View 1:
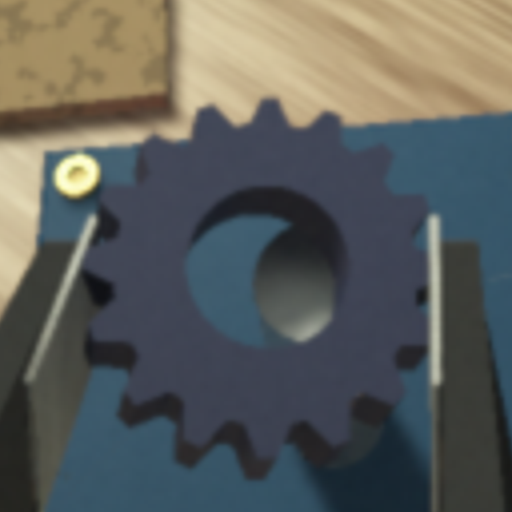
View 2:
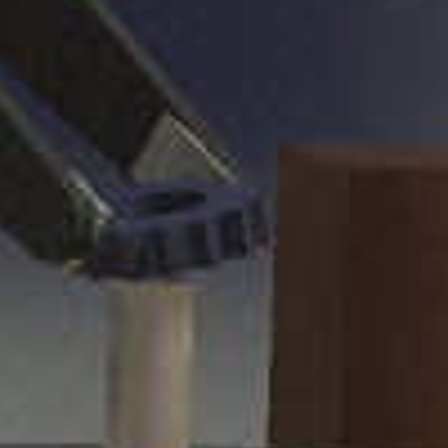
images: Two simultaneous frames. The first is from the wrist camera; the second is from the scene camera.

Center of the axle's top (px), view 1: [315, 278]
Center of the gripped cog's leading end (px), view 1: [257, 291]
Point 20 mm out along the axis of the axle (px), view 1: [304, 195]
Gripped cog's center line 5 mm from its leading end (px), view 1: [264, 273]
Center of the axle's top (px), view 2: [152, 280]
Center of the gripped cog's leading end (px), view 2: [163, 250]
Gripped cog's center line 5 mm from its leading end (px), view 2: [159, 220]
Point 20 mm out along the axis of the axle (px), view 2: [156, 154]
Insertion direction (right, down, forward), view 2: [-0.02, 1.00, 0.08]
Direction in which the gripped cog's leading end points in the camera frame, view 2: [0.19, 0.96, 0.20]
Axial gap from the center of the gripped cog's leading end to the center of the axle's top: 4.2 mm
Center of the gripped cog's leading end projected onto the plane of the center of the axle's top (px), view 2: [162, 276]
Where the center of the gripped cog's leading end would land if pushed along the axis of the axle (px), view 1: [260, 307]

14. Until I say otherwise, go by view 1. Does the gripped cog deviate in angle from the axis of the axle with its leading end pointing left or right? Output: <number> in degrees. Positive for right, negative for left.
-13

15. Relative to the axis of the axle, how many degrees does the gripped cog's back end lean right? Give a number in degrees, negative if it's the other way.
13

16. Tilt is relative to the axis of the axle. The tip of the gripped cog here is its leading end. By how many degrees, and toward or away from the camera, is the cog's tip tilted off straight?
4 degrees, away from the camera.

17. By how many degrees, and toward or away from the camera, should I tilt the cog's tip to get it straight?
4 degrees, toward the camera.

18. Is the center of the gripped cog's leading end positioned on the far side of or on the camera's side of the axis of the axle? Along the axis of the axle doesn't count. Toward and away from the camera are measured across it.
Camera's side

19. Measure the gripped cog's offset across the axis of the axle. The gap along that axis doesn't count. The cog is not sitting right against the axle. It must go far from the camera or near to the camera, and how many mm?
Far from the camera, by 1.6 mm.
